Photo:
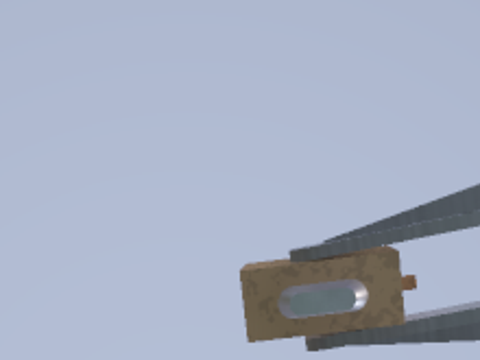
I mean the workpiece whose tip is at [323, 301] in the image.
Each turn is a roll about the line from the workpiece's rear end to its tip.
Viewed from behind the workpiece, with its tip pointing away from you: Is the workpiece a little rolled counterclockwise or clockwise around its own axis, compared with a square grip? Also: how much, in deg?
4° counterclockwise

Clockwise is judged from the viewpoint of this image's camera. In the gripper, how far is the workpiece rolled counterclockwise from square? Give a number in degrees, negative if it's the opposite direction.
-4
